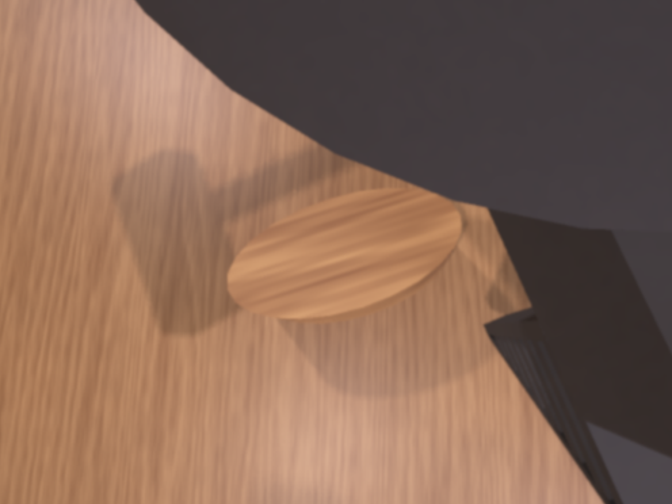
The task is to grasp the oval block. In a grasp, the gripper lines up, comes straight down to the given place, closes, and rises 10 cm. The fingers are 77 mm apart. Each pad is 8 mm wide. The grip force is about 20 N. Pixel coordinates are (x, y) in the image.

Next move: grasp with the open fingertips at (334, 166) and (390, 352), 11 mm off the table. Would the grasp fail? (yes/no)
no
